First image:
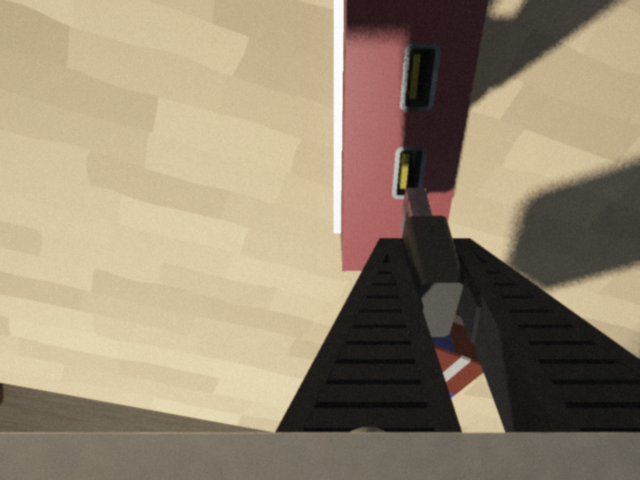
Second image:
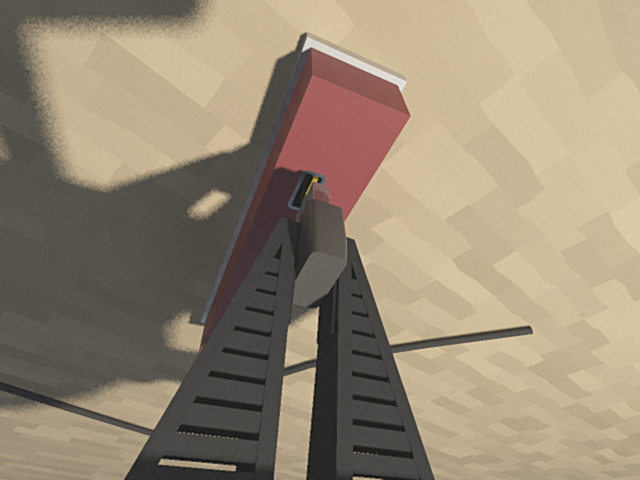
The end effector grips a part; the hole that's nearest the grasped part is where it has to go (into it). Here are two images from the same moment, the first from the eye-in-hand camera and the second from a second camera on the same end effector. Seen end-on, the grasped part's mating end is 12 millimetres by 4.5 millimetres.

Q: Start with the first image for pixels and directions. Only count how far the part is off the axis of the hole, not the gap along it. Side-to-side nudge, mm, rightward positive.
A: 1.0 mm
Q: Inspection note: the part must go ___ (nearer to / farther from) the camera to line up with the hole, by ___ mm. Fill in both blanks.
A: Nearer to, 3.6 mm
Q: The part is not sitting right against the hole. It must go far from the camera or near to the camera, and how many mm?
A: Near to the camera, by 3.6 mm.
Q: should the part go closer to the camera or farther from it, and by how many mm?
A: closer to the camera, 3.6 mm
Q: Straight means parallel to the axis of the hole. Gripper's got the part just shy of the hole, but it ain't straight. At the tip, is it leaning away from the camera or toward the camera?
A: Toward
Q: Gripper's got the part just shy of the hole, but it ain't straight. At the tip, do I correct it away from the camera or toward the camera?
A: Away
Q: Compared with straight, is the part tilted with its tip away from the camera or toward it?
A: It's tilted with its tip toward the camera.
